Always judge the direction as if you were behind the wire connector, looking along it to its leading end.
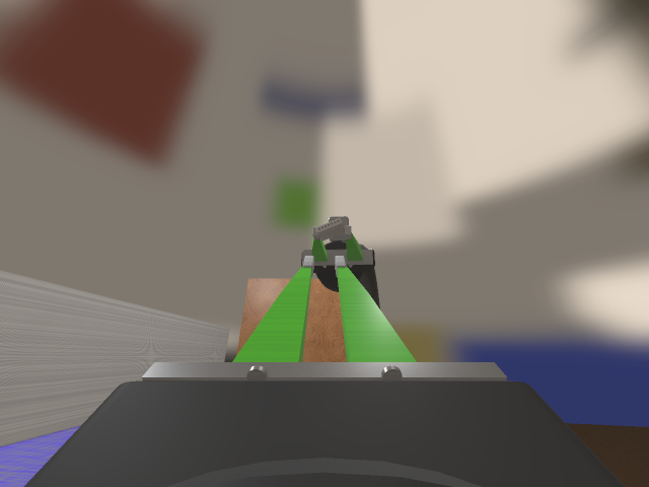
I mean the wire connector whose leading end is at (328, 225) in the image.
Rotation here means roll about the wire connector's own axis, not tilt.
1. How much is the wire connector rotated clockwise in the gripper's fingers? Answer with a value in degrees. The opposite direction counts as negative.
20
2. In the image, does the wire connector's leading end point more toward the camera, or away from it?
toward
